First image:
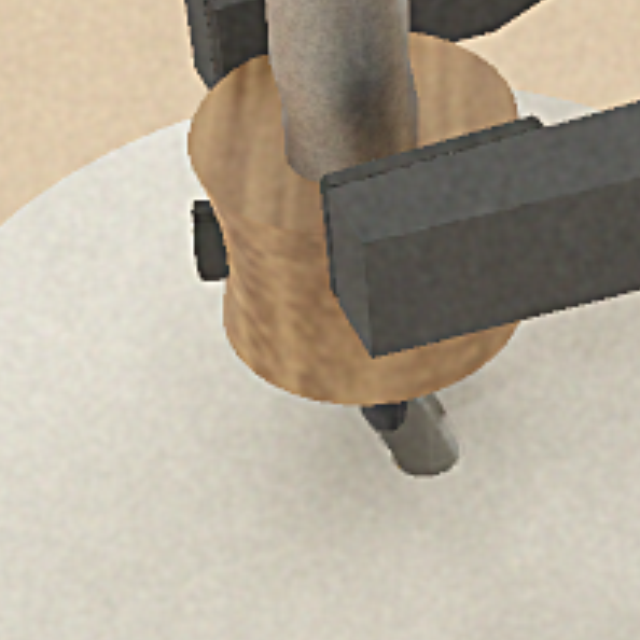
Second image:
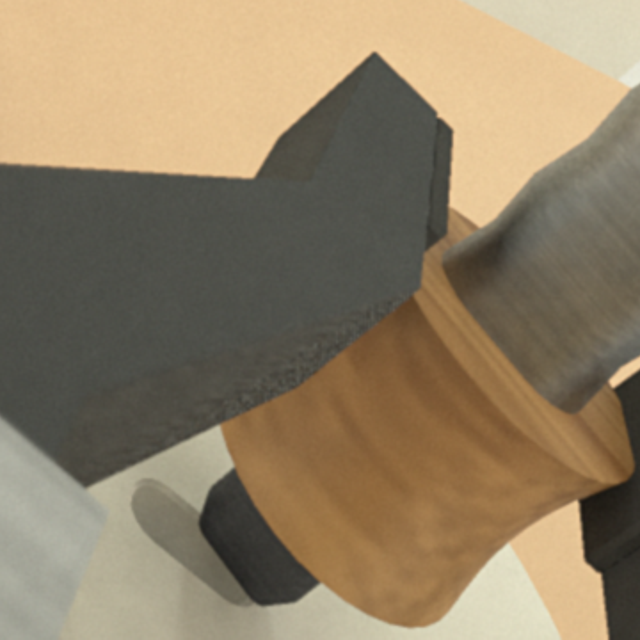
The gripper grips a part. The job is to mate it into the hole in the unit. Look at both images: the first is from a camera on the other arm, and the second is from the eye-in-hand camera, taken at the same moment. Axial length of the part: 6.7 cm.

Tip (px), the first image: (386, 396)
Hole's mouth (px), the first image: (411, 422)
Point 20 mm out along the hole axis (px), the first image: (390, 242)
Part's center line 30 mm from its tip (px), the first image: (350, 112)
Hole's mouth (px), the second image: (196, 542)
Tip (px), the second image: (234, 559)
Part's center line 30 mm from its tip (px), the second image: (524, 319)
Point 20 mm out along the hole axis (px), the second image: (382, 383)
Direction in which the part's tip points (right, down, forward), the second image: [-0.69, 0.66, 0.30]
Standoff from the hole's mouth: 0.4 mm
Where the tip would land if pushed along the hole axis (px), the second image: (231, 562)
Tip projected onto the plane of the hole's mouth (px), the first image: (387, 399)
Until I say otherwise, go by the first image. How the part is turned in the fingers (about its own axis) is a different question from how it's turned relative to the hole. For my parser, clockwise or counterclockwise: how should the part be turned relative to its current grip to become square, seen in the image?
counterclockwise
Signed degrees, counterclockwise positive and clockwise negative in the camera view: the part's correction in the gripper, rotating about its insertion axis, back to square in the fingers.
22.9°
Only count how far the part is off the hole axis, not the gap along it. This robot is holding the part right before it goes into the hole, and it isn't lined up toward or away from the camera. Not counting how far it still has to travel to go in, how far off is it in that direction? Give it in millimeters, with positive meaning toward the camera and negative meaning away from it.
-3.0 mm
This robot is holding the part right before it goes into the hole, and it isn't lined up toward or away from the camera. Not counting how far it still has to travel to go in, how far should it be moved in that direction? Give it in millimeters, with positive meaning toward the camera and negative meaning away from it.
+3.0 mm
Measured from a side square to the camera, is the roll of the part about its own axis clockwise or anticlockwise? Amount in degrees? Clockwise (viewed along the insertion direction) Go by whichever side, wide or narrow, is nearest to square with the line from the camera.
Clockwise, 5.8 degrees
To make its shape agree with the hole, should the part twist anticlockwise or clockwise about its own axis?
Anticlockwise
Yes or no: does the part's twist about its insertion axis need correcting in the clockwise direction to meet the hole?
No
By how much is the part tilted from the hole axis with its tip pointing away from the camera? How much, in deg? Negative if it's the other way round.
0.0
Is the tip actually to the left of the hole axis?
Yes
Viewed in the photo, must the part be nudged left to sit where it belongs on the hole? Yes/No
No
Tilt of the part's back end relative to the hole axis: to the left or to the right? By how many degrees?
0.0 degrees
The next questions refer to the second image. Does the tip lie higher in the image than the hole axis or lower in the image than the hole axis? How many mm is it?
Lower, 2.8 mm
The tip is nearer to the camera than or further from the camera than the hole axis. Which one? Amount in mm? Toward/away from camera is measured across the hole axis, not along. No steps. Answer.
Further, 2.1 mm
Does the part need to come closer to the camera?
Yes.
